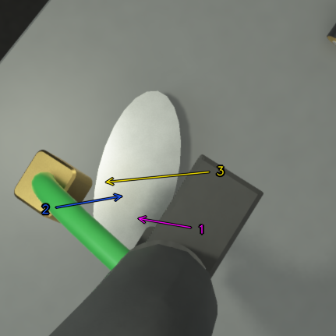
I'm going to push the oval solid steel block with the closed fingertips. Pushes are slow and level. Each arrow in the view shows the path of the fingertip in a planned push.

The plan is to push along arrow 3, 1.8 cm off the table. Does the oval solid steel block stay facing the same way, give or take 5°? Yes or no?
Yes
